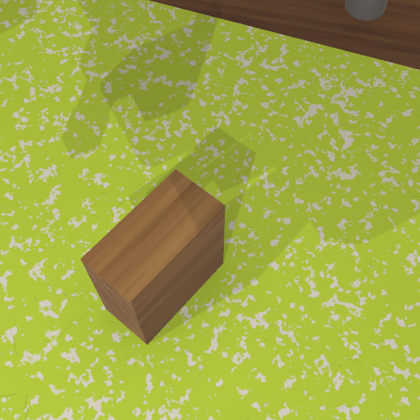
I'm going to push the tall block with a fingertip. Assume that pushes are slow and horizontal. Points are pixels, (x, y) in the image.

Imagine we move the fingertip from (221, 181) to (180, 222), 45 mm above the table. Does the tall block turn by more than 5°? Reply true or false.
false
